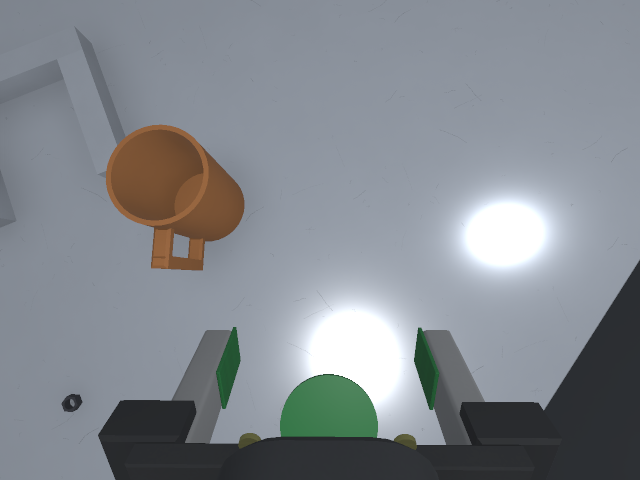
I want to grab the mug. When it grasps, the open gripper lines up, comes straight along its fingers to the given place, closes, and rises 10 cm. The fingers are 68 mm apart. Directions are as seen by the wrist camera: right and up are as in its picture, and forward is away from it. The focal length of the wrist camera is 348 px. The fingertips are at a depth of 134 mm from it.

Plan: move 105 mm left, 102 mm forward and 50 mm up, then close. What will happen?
It slips out as the fingers close.
